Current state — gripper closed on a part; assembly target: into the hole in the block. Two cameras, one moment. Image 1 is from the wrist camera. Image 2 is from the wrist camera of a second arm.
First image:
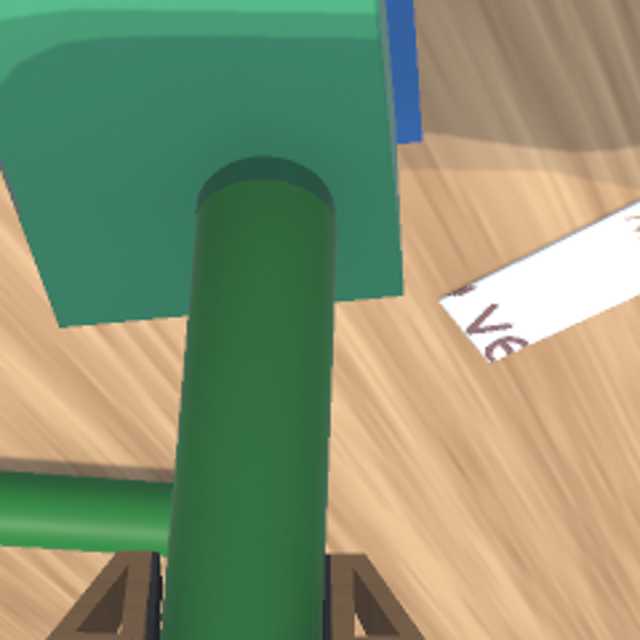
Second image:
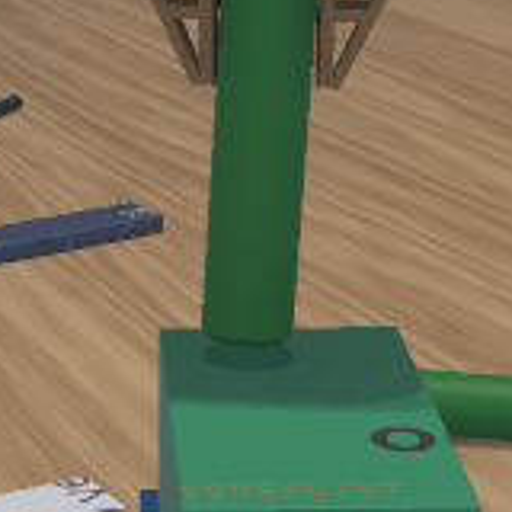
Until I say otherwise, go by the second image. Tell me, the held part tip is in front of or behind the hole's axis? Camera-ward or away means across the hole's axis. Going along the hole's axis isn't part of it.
In front
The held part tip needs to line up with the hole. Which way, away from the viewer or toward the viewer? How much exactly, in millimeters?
Away, 2.1 mm
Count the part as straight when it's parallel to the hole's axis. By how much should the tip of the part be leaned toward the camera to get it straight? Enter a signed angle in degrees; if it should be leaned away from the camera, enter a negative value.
-10°
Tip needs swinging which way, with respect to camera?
Away from the camera.
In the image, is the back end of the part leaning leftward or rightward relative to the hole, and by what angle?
Rightward, 2°
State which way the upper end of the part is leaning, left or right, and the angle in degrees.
Right, 2 degrees
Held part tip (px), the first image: [267, 219]
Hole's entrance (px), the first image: [265, 215]
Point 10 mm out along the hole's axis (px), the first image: [263, 280]
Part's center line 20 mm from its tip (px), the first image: [257, 380]
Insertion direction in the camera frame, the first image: [0.00, -0.85, 0.53]
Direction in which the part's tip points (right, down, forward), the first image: [0.04, -0.92, 0.38]
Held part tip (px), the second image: [246, 340]
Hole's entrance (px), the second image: [248, 354]
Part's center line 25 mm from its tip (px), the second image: [256, 184]
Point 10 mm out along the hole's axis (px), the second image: [249, 296]
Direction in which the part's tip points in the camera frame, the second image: [-0.06, 0.97, 0.24]
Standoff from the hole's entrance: 3.2 mm
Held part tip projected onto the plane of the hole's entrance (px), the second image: [245, 359]
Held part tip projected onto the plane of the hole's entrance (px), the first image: [267, 198]
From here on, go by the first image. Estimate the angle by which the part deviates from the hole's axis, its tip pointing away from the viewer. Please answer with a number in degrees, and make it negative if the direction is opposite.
-10
